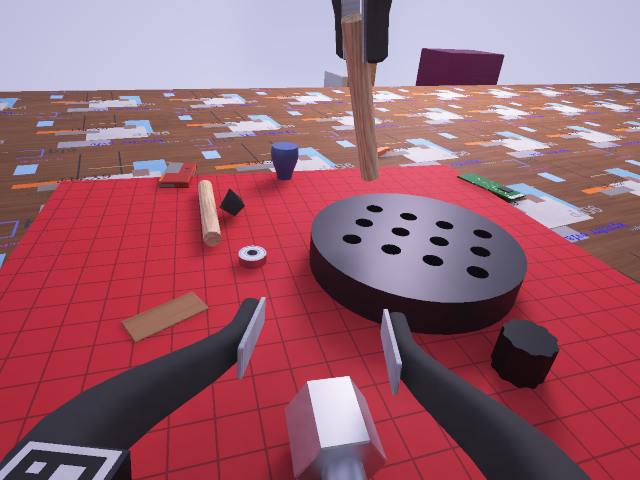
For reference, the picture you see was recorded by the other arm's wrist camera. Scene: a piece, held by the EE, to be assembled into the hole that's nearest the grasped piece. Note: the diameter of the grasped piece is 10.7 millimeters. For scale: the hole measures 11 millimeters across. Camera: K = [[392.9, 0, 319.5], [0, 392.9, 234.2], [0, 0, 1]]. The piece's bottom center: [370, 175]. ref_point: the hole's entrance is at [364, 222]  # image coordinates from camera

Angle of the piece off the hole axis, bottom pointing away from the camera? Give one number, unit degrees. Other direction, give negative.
17.8
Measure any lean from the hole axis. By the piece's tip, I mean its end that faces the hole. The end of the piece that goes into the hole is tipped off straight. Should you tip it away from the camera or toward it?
toward
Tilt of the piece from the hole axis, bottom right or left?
right
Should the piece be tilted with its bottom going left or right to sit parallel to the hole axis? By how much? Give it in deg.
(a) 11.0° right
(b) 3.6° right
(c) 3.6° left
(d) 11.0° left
d
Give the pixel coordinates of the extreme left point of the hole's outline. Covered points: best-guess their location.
[355, 221]
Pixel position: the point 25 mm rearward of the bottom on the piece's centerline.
[366, 137]
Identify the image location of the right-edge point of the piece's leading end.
[379, 175]
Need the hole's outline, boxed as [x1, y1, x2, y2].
[355, 218, 373, 227]
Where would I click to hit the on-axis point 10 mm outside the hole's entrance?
[366, 208]
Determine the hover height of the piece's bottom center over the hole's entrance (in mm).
30.9
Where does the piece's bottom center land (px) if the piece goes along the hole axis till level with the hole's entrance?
[363, 223]
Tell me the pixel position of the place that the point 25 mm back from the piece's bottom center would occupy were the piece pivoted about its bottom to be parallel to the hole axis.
[375, 132]
